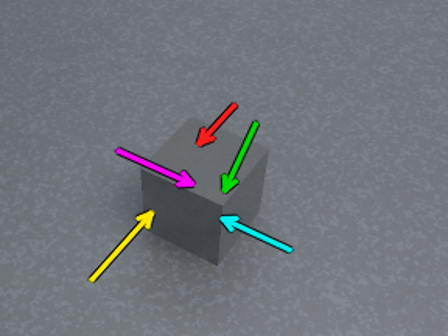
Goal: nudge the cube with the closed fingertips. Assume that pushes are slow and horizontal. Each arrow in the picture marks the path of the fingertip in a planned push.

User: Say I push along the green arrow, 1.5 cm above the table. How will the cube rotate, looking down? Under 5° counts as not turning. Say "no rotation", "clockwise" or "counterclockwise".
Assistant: clockwise
